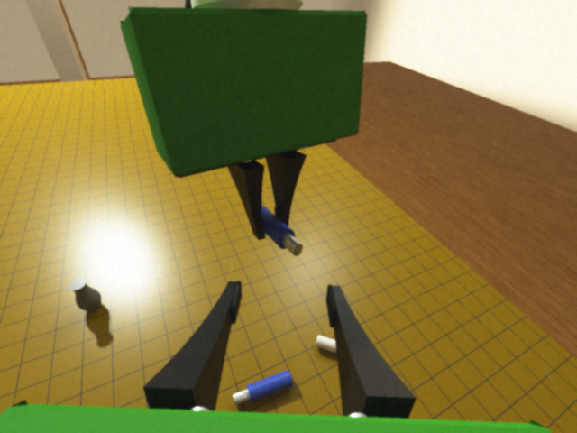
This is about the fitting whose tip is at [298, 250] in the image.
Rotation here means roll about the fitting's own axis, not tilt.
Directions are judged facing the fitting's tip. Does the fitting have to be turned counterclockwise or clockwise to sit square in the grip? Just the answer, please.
counterclockwise
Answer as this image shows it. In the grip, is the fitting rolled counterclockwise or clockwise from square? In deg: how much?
clockwise, 15.6°
